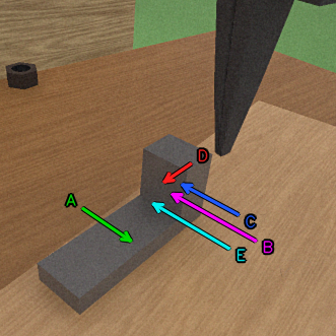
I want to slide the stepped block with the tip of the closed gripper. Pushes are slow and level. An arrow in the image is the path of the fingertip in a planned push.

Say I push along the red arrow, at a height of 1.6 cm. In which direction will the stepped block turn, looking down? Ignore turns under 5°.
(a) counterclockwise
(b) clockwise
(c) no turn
c
